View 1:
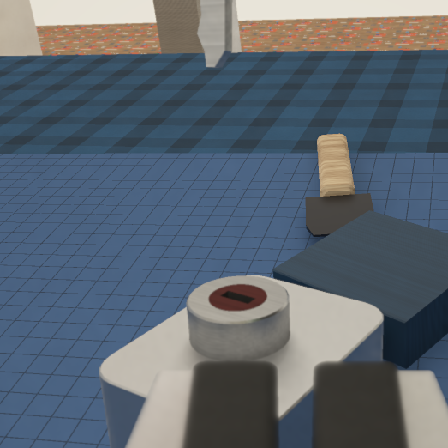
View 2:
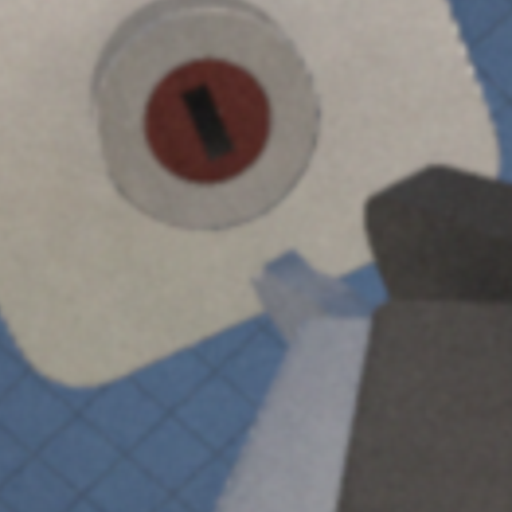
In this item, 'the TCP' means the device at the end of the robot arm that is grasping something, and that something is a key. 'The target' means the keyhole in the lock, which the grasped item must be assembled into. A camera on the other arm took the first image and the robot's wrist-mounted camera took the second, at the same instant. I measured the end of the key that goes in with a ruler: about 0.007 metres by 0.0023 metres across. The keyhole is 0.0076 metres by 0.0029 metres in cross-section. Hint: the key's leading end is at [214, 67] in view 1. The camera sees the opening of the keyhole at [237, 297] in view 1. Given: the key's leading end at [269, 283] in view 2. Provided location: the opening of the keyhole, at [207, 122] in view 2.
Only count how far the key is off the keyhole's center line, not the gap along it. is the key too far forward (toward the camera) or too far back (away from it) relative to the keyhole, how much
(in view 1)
too far back, 0.9 mm

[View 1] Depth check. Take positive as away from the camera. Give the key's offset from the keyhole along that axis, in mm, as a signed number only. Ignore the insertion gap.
+0.9

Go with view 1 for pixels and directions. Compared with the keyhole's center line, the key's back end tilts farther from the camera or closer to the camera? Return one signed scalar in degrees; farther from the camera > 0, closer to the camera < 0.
13

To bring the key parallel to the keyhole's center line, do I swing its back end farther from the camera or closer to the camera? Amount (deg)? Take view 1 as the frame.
closer, 13°

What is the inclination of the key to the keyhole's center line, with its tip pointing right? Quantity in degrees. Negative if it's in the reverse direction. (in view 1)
-4

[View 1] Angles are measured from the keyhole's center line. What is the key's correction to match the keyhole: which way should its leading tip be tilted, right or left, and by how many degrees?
Right, 4 degrees

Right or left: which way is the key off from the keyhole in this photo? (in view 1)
It's off to the left.

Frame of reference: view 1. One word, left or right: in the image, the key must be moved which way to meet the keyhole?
right
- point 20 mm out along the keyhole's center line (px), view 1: [232, 212]
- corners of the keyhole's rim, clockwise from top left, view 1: [220, 296], [228, 290], [255, 298], [248, 304]
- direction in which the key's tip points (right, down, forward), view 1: [-0.02, 0.98, 0.19]
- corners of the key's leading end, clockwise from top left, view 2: [248, 277], [277, 262], [289, 288], [261, 303]
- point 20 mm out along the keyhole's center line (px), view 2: [232, 181]
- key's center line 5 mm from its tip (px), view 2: [292, 296]
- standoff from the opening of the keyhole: 50.0 mm
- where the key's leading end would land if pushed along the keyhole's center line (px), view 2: [195, 105]
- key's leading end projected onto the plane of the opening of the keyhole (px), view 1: [229, 296]
